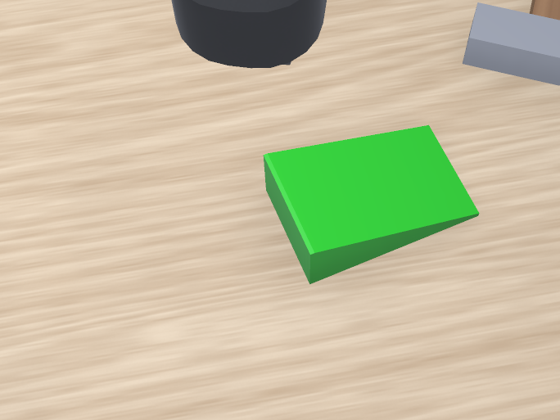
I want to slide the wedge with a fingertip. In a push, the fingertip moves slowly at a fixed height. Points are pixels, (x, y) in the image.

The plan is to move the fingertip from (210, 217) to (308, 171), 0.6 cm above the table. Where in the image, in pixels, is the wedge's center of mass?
(349, 201)

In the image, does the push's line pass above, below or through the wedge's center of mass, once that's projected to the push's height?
Above it

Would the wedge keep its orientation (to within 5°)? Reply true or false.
false
